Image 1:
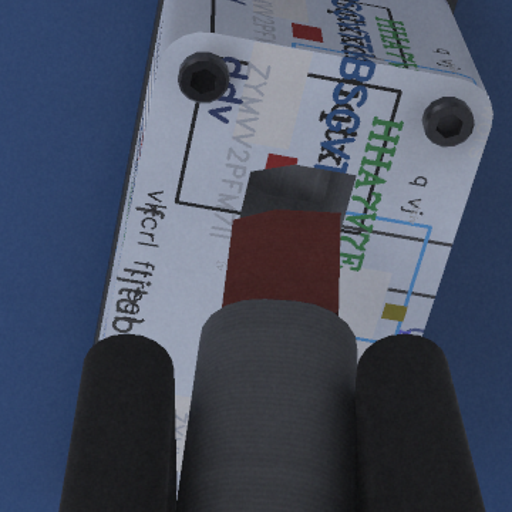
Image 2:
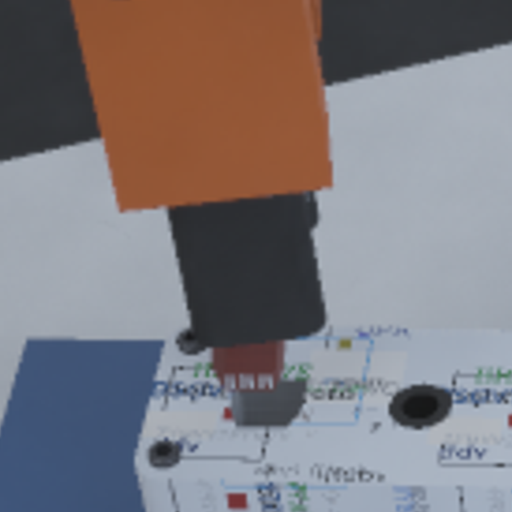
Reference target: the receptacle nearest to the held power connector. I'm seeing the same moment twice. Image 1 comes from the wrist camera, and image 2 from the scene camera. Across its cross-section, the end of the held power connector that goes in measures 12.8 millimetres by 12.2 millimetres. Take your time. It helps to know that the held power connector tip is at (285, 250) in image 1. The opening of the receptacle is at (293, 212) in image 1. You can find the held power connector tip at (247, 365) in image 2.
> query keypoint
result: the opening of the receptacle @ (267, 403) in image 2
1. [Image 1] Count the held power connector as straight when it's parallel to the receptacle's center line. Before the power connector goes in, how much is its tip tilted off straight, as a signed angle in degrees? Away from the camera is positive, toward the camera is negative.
-10°
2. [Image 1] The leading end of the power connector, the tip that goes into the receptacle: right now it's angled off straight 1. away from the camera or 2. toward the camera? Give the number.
2
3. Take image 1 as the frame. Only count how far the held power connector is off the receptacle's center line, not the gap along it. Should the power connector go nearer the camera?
No
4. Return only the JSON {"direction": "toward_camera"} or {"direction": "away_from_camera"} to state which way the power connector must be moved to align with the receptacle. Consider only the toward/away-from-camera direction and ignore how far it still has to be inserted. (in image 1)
{"direction": "away_from_camera"}
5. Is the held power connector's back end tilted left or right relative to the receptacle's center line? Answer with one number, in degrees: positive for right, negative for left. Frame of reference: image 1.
-6
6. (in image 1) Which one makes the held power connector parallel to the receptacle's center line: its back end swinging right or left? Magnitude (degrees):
6° right
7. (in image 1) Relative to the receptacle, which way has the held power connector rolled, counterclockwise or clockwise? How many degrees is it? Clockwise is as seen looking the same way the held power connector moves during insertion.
11° counterclockwise
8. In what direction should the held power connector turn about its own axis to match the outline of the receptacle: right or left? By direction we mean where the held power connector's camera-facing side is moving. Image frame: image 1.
right
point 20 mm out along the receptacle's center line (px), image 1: (302, 308)
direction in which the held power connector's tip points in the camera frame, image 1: [0.09, -0.59, 0.81]
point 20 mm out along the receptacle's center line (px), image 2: (251, 324)
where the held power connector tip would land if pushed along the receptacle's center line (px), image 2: (256, 410)
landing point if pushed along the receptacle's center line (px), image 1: (281, 199)
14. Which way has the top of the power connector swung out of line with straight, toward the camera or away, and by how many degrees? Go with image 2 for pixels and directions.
Toward the camera, 6°
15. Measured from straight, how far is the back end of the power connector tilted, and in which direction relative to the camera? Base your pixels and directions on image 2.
6°, toward the camera
